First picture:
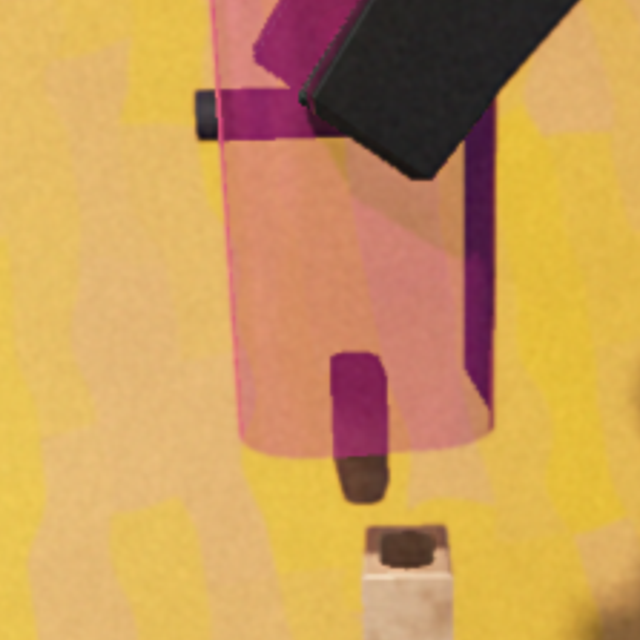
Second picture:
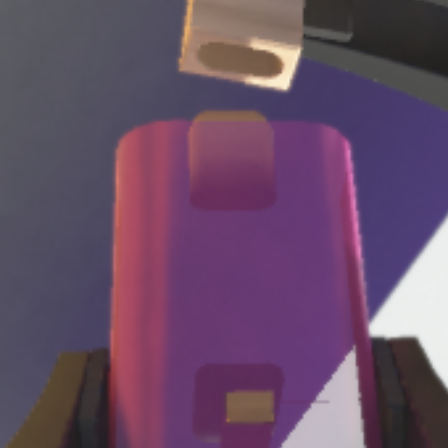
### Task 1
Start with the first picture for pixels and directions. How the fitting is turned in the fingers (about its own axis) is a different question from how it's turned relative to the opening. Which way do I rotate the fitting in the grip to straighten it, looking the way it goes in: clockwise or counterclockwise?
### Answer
counterclockwise
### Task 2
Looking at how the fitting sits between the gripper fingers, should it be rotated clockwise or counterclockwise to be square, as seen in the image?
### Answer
Counterclockwise
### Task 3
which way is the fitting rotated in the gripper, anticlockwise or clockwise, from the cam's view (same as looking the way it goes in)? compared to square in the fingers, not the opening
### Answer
clockwise
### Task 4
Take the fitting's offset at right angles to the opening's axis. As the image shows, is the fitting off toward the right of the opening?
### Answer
No
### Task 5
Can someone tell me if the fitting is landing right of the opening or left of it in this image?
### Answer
It's landing left of it.
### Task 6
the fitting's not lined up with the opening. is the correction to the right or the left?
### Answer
to the right
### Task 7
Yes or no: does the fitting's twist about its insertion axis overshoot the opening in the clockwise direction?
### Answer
No
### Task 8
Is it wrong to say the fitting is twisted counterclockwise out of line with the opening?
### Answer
No
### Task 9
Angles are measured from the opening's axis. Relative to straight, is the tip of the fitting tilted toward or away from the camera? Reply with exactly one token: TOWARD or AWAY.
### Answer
AWAY
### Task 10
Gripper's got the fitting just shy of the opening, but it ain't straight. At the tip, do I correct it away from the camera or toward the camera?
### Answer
Toward
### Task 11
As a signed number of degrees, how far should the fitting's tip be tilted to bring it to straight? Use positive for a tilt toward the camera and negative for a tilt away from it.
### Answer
+6°
